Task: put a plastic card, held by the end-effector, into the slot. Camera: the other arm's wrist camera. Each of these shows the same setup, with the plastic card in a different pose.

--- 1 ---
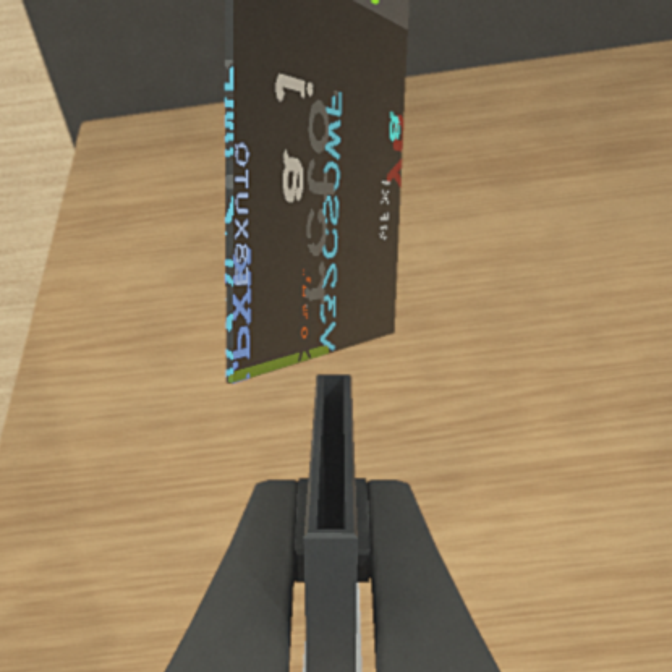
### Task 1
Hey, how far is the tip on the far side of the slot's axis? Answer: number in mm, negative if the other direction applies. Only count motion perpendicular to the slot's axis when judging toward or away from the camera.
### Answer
4.6
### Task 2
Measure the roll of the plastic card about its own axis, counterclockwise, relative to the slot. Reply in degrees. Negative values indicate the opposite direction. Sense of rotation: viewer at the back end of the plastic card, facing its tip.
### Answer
-22.2

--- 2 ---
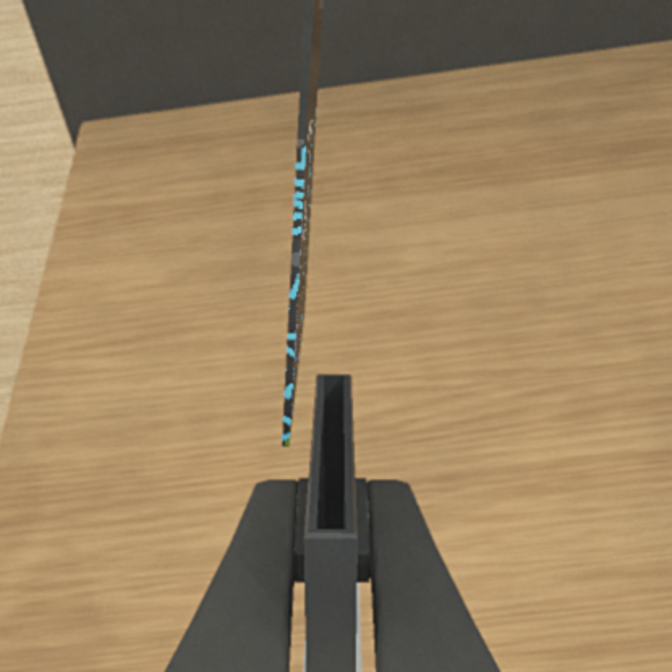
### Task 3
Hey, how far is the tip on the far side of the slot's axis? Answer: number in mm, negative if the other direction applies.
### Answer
6.9
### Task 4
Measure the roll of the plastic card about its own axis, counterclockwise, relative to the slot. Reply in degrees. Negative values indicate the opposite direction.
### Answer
0.1

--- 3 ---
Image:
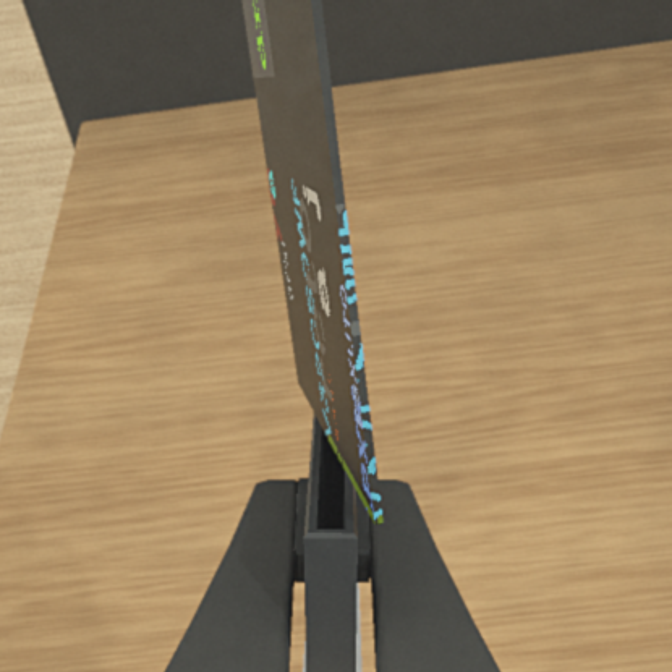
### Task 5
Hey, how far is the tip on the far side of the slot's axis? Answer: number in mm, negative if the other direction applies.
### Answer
-3.4
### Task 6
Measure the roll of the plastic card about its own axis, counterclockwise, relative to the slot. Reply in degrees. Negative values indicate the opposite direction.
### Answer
10.9

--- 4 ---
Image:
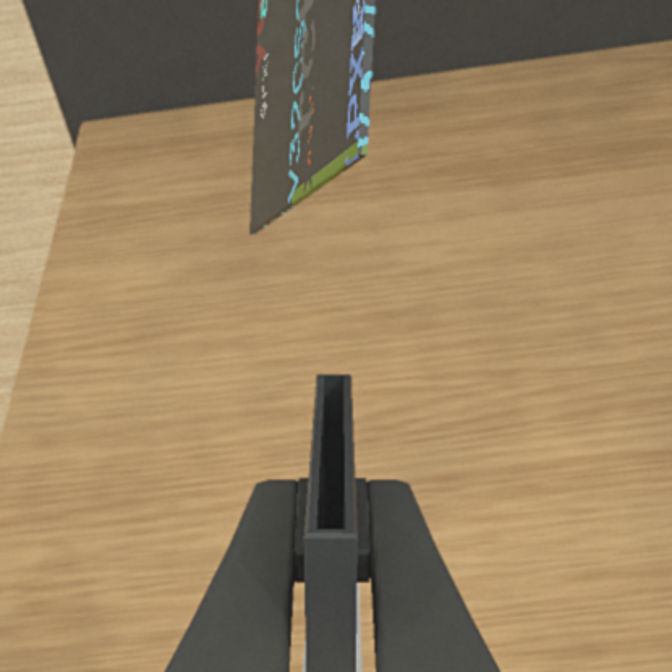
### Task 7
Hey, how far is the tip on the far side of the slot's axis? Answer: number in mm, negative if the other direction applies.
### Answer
-4.2
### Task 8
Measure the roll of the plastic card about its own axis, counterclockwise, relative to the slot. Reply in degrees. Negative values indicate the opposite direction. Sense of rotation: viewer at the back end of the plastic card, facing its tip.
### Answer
15.2

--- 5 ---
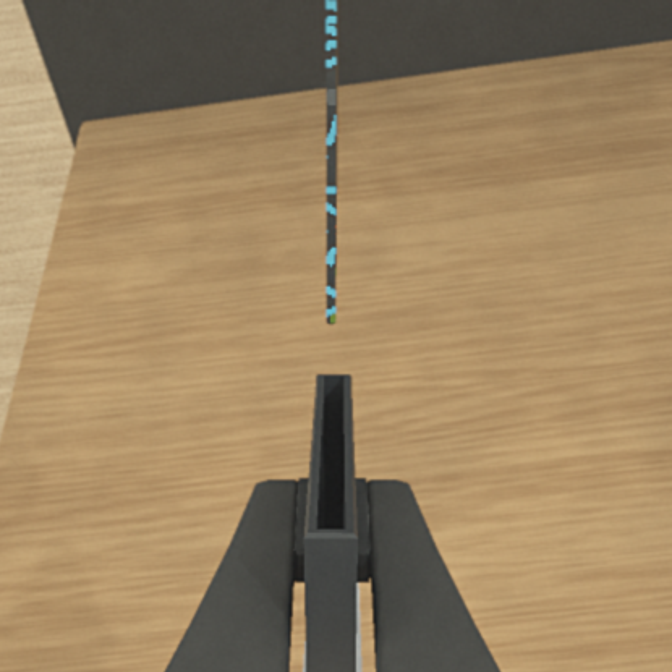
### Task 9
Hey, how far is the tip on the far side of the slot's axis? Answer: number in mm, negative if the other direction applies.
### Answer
0.0
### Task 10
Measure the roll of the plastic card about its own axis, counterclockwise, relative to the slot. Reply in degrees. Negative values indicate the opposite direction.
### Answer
0.0

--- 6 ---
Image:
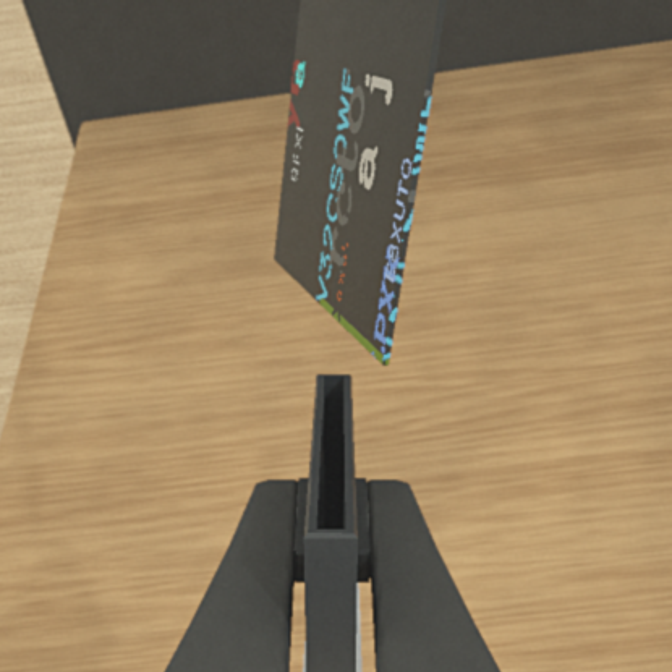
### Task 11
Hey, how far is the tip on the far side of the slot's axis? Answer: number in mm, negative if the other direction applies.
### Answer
23.4
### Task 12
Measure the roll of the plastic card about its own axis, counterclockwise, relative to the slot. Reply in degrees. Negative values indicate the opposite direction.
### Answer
18.4
